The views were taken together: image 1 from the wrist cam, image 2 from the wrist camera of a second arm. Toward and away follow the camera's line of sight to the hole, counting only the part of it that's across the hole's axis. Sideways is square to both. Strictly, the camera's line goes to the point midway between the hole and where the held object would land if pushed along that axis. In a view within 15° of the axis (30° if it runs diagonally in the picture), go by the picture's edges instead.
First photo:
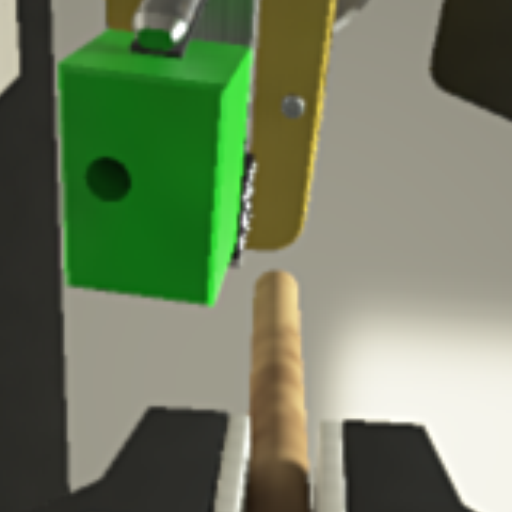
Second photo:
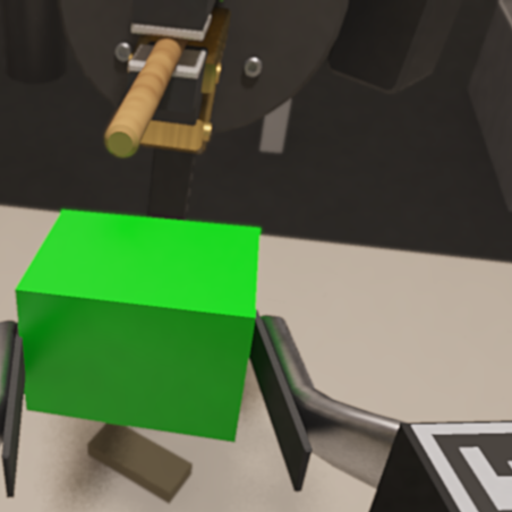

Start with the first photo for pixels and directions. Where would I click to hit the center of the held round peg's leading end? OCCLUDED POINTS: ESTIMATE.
[275, 287]

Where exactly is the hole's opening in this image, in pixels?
[108, 180]

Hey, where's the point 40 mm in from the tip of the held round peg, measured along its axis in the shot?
[277, 458]

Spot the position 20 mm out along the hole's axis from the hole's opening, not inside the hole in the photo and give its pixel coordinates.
[64, 235]

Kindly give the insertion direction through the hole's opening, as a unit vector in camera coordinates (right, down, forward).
[0.11, -0.54, 0.84]

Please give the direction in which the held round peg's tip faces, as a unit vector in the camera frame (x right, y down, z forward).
[0.02, -0.52, 0.86]

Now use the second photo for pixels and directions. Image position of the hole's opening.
[164, 298]

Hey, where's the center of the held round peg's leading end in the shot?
[120, 143]

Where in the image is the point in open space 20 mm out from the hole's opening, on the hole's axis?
[177, 245]

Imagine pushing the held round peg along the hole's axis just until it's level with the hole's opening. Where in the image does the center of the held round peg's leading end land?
[112, 158]

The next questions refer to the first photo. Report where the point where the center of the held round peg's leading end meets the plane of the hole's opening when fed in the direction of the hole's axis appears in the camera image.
[279, 266]

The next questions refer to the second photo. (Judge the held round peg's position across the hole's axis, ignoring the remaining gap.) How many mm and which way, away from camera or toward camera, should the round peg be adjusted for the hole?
21.7 mm away from the camera.

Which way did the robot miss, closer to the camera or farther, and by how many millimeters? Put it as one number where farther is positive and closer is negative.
-21.7 mm

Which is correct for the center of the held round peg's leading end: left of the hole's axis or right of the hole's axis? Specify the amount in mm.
left, 16.3 mm

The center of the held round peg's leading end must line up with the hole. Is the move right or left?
right

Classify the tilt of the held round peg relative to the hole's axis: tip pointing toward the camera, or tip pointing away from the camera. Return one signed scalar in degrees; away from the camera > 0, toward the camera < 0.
5.8

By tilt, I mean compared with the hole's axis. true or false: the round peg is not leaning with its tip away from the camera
false

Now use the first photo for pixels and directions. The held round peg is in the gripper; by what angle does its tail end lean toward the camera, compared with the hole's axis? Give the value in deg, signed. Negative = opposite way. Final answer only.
3.9

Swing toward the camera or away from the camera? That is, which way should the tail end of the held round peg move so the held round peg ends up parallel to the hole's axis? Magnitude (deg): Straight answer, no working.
away, 3.9 deg
